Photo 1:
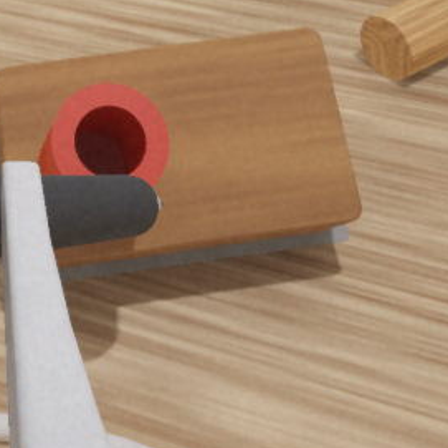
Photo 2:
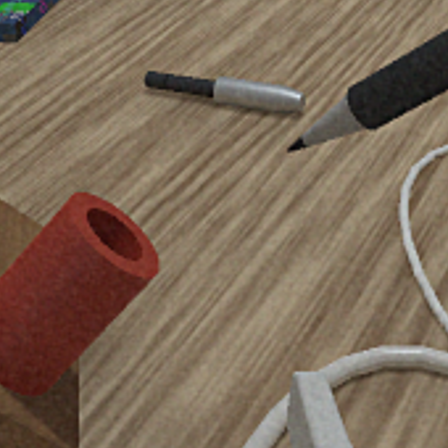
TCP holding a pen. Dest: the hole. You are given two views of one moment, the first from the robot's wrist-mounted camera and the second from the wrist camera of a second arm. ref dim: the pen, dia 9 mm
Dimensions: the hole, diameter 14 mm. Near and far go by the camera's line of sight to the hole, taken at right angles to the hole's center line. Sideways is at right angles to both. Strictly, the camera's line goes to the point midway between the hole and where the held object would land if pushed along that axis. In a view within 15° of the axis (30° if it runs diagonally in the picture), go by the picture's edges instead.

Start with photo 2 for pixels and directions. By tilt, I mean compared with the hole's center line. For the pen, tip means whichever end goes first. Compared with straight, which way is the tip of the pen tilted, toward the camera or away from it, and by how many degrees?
Away from the camera, 21°

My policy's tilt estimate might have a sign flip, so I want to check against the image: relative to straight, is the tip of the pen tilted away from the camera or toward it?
The tip is tilted away from the camera.

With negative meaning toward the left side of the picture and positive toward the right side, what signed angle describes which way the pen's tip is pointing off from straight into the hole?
-13°

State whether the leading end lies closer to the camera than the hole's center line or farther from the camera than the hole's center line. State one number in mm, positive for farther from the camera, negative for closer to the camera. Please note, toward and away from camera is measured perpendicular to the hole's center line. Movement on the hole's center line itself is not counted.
7

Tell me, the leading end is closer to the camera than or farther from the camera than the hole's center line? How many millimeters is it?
farther, 7 mm
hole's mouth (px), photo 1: (110, 141)
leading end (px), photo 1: (160, 203)
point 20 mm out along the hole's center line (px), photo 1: (124, 124)
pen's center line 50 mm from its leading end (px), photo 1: (62, 211)
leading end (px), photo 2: (289, 150)
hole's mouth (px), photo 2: (114, 234)
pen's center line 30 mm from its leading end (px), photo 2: (415, 78)
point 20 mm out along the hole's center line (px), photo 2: (179, 162)
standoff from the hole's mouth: 34 mm
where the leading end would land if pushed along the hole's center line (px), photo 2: (175, 270)
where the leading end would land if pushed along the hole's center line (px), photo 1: (131, 223)
